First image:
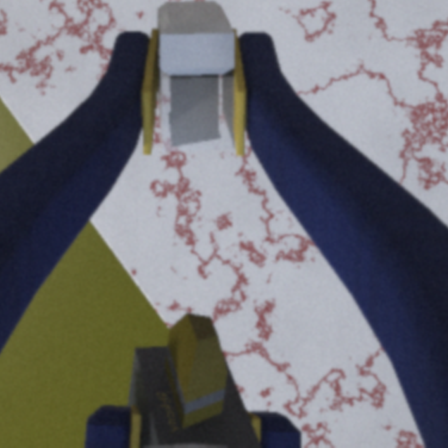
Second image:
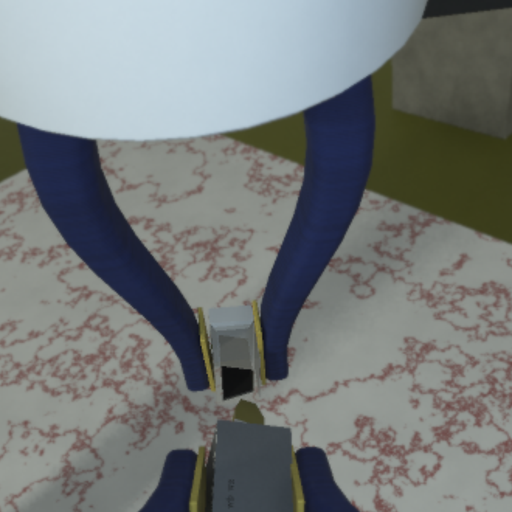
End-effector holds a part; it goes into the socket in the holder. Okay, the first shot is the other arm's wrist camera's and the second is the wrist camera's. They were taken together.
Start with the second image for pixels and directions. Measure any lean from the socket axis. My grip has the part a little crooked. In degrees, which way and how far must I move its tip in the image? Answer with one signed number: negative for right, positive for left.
8°

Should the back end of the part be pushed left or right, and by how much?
Right, 8°

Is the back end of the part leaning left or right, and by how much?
Left, 8°

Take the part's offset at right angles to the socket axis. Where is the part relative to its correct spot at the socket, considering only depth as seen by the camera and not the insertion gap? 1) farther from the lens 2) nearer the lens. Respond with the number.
2

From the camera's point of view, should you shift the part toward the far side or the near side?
The far side

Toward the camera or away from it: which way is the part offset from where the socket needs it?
Toward

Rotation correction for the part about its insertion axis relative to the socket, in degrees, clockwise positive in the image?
-11

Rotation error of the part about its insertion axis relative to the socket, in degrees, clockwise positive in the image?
+11
